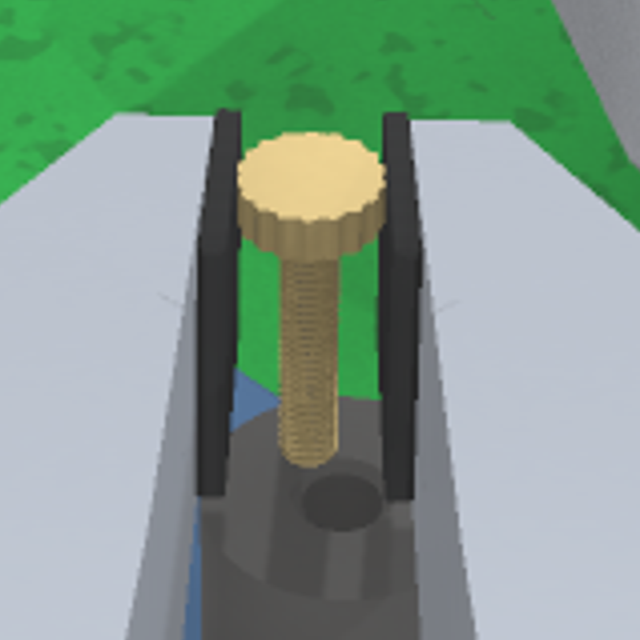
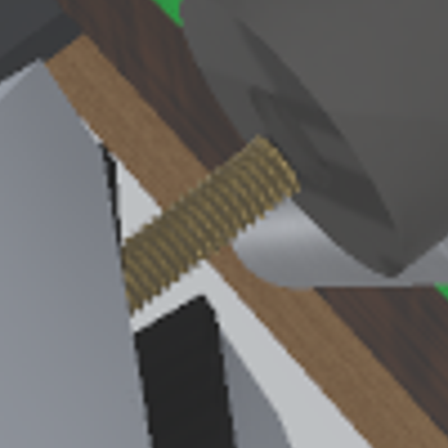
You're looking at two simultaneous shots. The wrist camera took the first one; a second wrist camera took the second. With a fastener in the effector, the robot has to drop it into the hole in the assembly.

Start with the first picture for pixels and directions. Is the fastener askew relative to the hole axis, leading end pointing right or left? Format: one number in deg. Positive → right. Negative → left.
1
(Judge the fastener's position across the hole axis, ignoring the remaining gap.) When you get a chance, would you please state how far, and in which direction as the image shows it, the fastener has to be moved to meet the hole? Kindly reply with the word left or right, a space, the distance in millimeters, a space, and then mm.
right 1.8 mm
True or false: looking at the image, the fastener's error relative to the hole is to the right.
False
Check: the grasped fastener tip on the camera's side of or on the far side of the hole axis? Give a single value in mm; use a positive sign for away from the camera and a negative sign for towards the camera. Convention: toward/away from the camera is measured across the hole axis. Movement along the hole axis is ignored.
3.1
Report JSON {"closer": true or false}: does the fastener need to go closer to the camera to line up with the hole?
{"closer": true}
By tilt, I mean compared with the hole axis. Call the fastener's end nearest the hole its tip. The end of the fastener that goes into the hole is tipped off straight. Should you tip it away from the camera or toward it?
away
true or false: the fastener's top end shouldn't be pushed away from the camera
true
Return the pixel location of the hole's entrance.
(342, 494)
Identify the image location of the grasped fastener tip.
(308, 448)
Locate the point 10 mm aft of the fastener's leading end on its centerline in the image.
(309, 297)
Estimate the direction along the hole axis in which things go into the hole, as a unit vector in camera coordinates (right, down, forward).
[0.00, 0.75, 0.66]
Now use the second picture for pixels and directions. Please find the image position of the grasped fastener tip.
(279, 162)
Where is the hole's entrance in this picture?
(289, 136)
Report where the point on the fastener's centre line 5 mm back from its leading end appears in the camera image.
(186, 233)
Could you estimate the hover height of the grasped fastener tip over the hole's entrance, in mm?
0.2
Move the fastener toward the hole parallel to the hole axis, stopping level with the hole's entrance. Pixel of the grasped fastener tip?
(283, 160)
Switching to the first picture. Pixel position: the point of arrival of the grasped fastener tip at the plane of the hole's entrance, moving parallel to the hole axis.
(308, 450)
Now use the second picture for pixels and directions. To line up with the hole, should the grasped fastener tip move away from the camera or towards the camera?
Towards
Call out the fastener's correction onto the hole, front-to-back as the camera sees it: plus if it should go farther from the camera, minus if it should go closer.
-3.5 mm
